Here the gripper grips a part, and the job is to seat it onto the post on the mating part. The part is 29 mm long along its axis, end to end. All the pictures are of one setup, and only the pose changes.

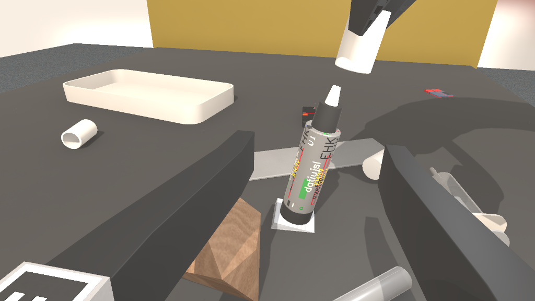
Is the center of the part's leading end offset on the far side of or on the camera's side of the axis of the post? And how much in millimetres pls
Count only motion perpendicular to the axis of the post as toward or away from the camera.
1.9 mm to the camera's side
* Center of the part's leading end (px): [352, 68]

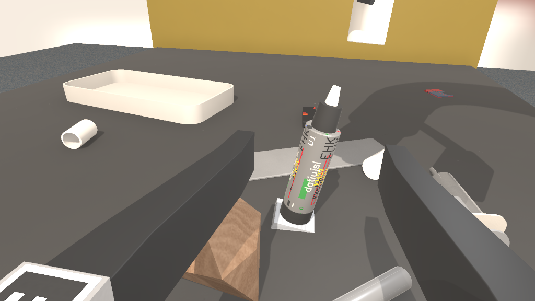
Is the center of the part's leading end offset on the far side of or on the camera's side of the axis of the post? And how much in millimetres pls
2.7 mm to the far side
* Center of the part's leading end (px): [365, 43]

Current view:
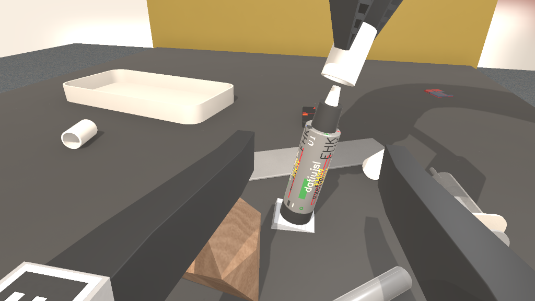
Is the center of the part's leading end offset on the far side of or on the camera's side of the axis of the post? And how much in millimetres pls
1.8 mm to the camera's side
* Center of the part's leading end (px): [337, 80]

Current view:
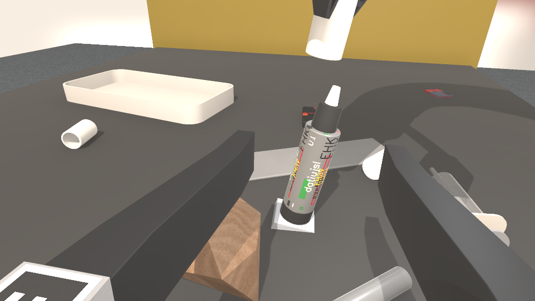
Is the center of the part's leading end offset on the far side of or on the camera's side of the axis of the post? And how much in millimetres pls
3.9 mm to the camera's side
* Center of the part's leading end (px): [323, 55]

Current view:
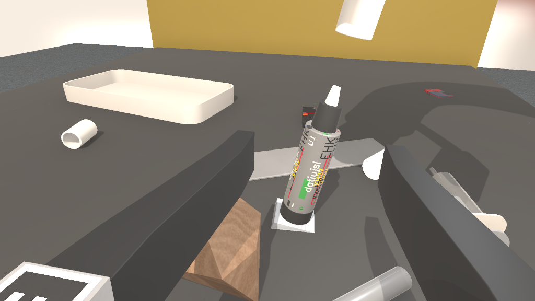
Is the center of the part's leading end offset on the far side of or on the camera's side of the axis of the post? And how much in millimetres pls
0.3 mm to the far side
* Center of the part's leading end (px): [353, 35]

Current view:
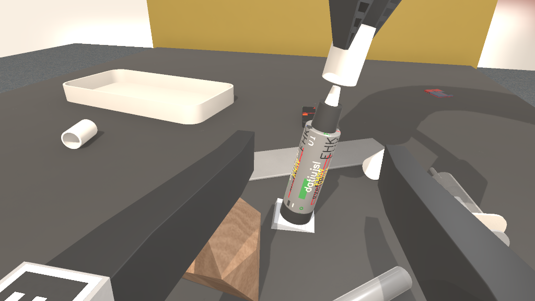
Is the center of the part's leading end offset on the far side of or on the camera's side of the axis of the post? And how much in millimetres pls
0.0 mm
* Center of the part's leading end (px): [338, 80]

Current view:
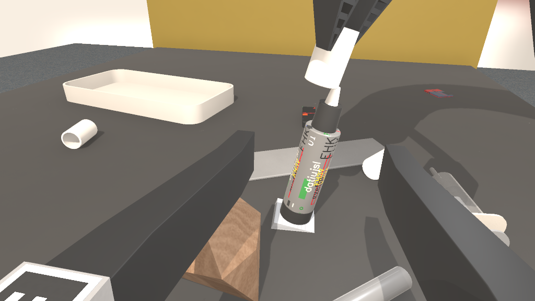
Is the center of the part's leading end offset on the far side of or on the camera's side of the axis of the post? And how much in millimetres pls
3.7 mm to the camera's side
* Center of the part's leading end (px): [321, 82]

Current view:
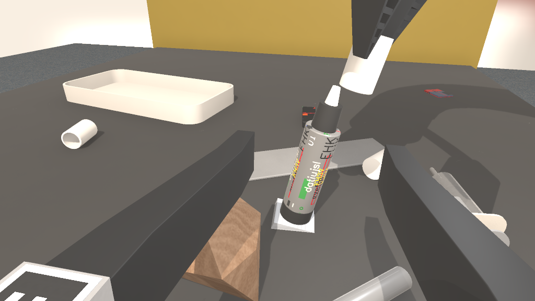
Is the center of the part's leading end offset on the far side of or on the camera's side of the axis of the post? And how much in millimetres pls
5.6 mm to the far side
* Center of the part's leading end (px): [355, 88]
